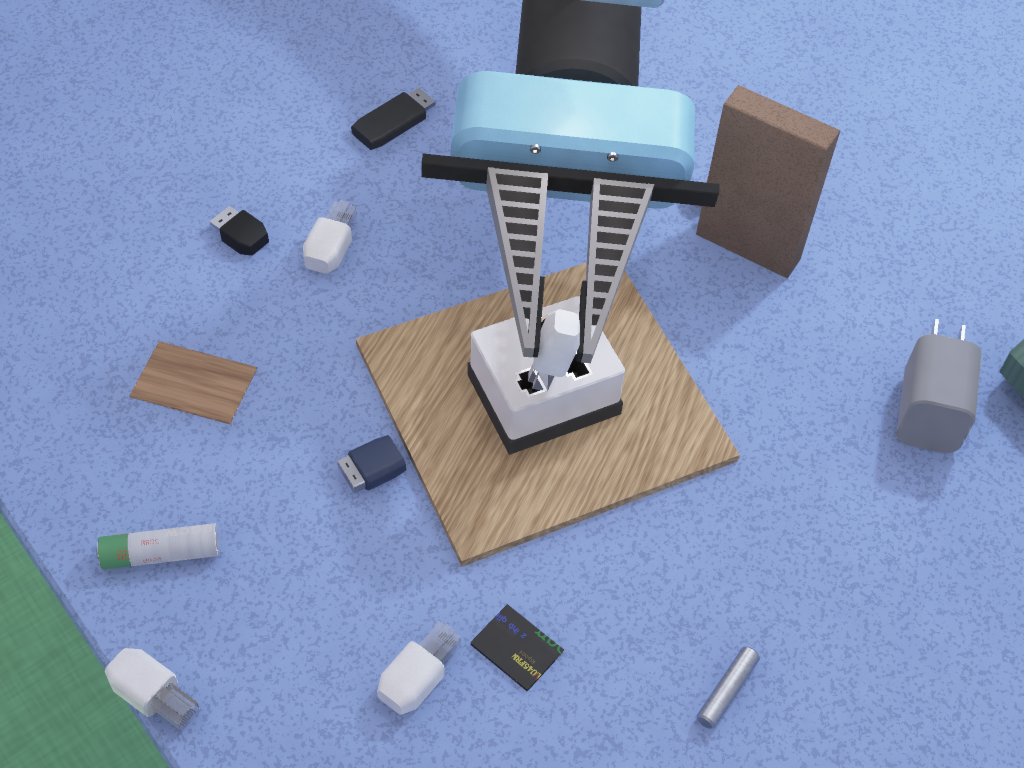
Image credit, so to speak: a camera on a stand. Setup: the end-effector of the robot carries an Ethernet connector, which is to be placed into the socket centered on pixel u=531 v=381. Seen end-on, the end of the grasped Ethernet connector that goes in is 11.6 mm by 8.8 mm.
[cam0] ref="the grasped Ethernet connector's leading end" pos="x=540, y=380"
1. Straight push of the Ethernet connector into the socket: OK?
Not yet. Swing the Ethernet connector's upper end 13 degrees left and 4 degrees towards the camera, pivoting on its tip. Roll it 28 degrees counterclockwise, as seen from its upper end. Move the Ethernet connector 4.0 mm left and 7.6 mm away from the camera. Then slide it straight in.
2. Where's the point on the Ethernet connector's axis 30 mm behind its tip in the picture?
x=560, y=337
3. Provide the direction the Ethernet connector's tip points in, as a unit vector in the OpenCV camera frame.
[-0.26, 0.59, 0.76]
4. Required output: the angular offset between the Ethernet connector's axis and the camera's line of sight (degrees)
41 degrees
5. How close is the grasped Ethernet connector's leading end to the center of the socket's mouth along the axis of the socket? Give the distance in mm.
12.8 mm
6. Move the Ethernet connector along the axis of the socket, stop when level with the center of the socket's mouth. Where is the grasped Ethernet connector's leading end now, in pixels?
x=539, y=396
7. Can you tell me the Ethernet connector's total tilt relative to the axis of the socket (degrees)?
14 degrees
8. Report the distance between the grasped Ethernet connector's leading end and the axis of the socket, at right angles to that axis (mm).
8.6 mm
